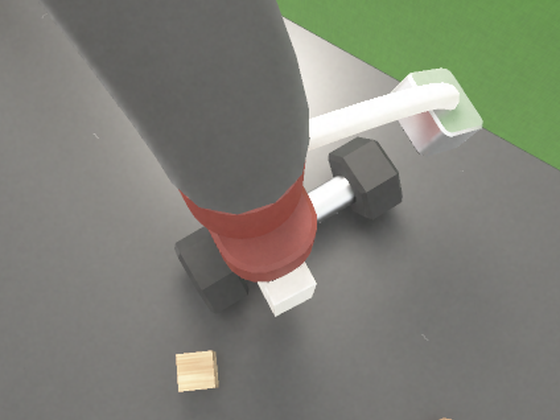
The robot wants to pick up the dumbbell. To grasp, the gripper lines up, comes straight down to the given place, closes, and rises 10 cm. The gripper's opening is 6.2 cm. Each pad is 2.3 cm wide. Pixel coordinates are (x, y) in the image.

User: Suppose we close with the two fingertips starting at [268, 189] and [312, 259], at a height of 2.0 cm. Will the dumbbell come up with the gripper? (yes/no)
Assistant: yes
